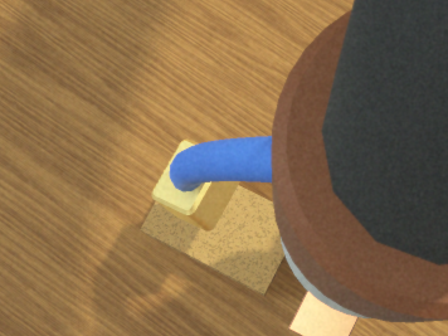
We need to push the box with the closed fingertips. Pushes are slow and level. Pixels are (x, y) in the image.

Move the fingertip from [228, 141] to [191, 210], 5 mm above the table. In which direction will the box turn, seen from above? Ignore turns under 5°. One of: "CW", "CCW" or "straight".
CCW
